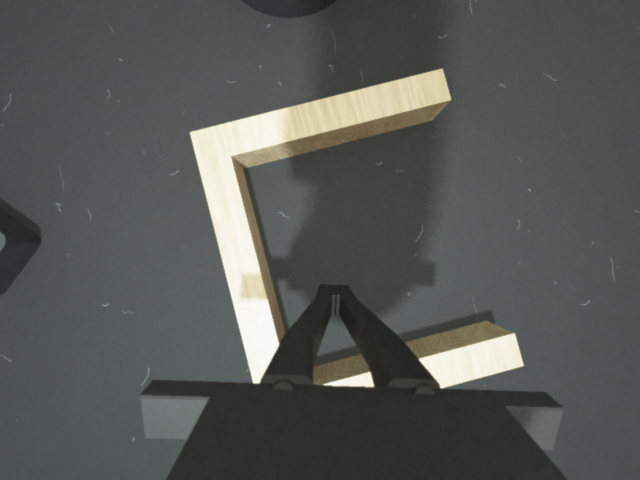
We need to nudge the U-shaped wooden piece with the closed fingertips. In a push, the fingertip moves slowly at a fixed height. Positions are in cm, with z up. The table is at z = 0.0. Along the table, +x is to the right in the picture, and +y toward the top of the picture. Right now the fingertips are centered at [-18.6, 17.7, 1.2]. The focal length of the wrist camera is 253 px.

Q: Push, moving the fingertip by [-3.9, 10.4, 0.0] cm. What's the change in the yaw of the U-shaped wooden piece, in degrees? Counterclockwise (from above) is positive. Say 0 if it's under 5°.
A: 0

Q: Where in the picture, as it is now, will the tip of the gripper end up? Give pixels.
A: [264, 109]

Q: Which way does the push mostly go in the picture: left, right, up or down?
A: up

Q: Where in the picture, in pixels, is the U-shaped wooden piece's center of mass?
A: [320, 256]

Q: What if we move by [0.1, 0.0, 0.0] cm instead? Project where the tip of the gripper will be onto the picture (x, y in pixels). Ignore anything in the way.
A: [335, 293]

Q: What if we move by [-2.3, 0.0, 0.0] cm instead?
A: [292, 293]

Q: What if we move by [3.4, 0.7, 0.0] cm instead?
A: [395, 280]
